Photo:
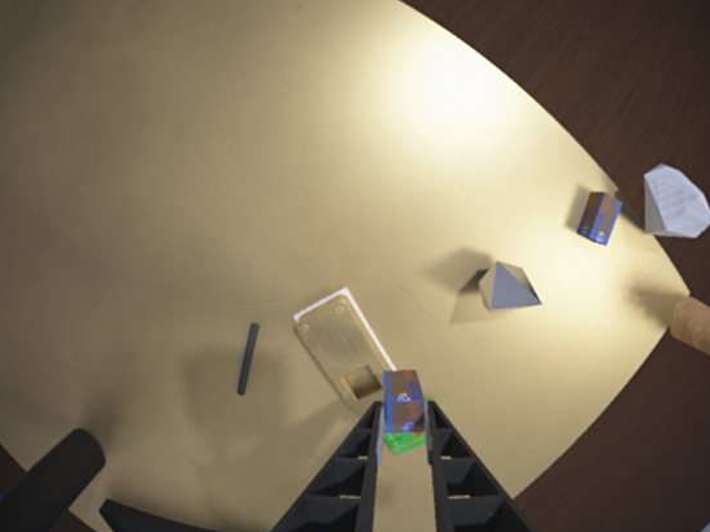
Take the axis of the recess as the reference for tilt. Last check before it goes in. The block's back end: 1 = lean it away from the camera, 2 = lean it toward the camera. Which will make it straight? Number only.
1
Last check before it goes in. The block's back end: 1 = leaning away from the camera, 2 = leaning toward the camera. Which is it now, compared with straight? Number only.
2
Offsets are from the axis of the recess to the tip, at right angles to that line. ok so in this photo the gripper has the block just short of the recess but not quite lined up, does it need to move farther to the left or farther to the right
farther to the left
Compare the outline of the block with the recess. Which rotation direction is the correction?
Counterclockwise
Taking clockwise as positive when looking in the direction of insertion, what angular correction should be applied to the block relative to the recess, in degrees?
-28°
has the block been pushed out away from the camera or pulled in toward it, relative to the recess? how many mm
pulled in toward the camera, 19.8 mm
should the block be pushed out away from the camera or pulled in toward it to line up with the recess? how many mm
pushed out away from the camera, 19.8 mm
